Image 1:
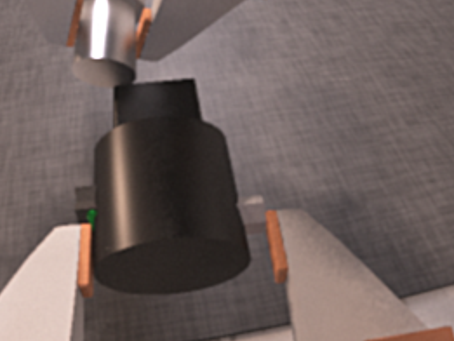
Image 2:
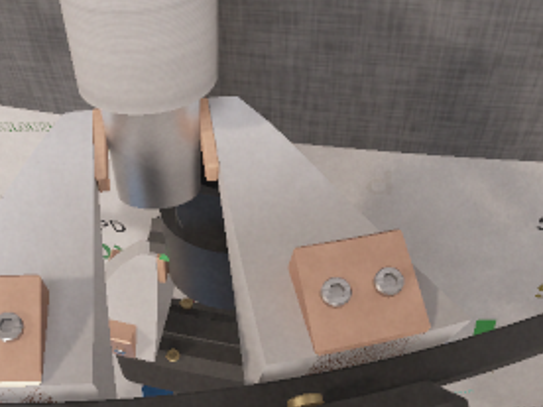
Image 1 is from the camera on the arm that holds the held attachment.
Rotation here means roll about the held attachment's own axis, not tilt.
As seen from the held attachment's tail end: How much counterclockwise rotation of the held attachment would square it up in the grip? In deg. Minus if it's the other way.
0
